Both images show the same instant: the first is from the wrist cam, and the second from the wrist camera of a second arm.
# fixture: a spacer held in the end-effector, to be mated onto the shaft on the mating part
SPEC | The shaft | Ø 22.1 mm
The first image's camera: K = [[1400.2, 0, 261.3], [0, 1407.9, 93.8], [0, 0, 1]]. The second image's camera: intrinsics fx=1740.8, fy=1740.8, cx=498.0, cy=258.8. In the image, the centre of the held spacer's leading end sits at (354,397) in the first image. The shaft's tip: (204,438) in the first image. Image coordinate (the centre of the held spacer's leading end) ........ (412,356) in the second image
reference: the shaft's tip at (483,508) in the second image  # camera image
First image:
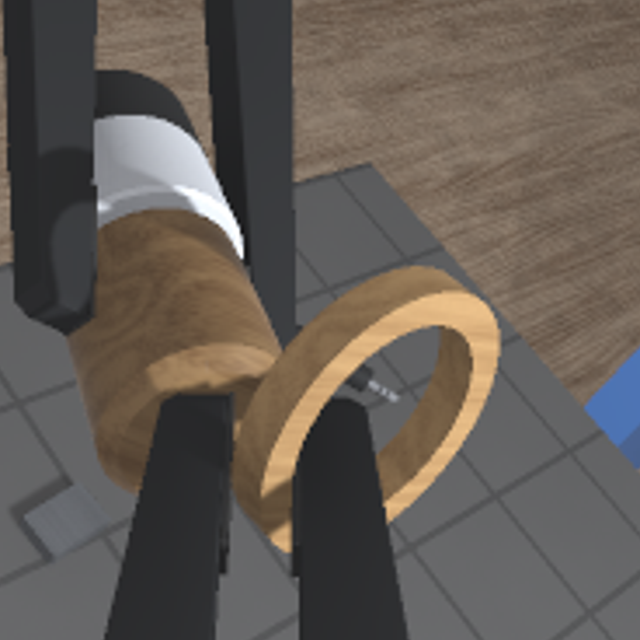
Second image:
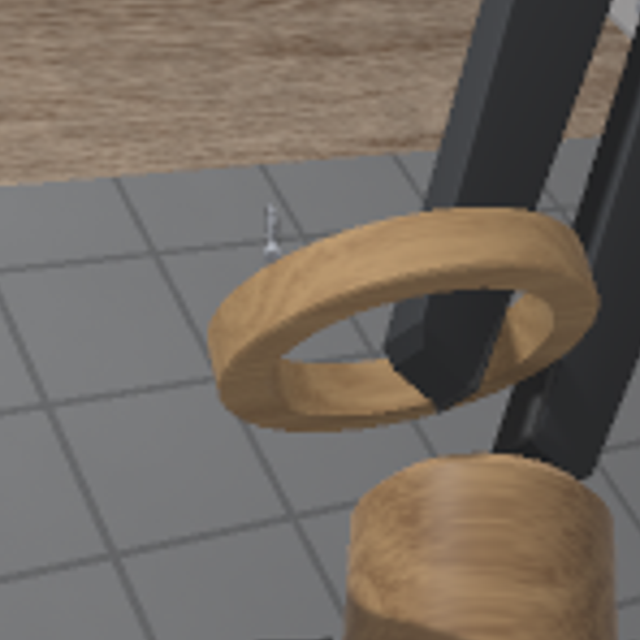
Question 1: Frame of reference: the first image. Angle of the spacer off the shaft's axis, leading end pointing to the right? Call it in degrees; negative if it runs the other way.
-19
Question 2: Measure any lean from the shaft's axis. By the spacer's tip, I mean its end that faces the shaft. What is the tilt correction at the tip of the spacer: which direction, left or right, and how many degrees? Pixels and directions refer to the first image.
Right, 19°
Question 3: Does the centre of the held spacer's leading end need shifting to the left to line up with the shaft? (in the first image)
yes
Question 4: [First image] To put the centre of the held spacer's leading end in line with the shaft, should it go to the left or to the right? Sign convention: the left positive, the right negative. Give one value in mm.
16
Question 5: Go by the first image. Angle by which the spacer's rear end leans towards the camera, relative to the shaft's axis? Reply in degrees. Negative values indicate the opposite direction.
-7
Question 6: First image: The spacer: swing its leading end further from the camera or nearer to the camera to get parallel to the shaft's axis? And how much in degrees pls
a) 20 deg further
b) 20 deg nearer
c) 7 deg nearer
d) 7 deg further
d
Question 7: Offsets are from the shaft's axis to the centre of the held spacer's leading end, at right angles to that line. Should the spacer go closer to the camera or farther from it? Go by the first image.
Farther
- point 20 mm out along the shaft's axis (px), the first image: (261,596)
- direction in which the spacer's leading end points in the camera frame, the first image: [-0.61, -0.45, 0.65]
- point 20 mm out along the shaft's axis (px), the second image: (486,314)
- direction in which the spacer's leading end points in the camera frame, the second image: [0.26, 0.88, -0.39]
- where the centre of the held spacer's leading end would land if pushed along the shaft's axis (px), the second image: (409,413)
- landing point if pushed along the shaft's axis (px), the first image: (336,360)
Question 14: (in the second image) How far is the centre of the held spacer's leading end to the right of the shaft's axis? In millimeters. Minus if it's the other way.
-6
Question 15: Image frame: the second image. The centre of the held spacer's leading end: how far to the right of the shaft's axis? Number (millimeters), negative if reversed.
-6
